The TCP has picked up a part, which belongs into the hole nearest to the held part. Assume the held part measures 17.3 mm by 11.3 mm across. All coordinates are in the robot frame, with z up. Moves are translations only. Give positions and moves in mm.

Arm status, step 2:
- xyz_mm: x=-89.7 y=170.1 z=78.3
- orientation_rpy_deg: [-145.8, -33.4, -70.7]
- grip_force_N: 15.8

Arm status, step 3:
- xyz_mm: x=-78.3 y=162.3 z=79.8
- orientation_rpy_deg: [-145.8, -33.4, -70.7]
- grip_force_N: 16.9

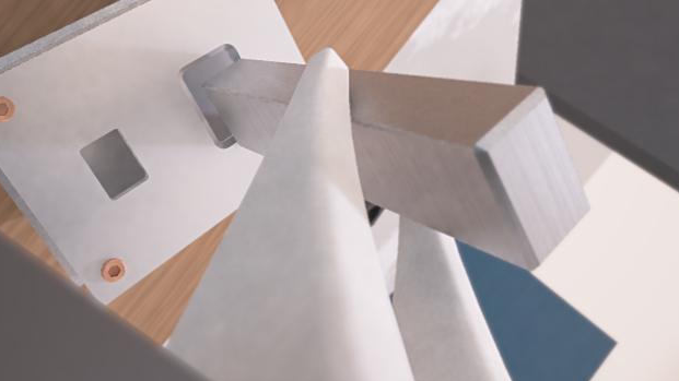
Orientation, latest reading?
[-145.8, -33.4, -70.7]
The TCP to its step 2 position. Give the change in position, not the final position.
x=-11.4 y=7.8 z=-1.5
